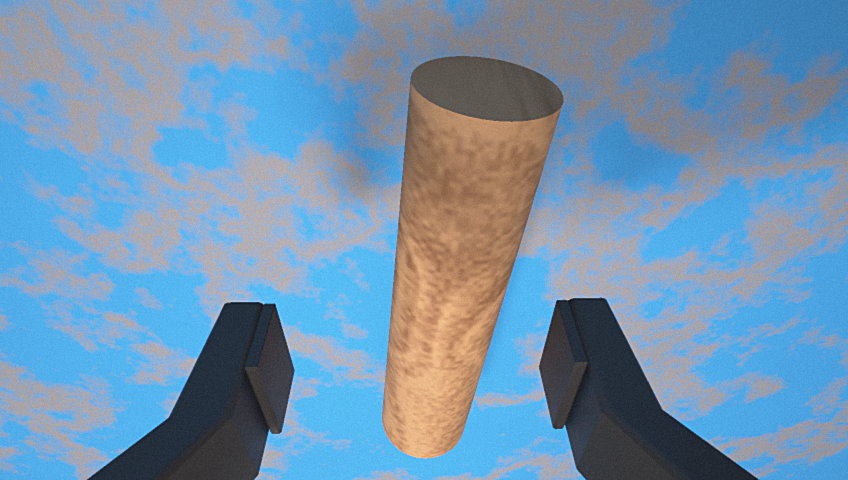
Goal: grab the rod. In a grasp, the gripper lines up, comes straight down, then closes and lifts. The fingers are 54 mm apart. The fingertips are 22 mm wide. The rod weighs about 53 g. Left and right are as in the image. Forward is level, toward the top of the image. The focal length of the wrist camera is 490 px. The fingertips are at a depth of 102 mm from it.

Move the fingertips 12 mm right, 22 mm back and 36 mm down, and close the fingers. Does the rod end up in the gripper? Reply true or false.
true
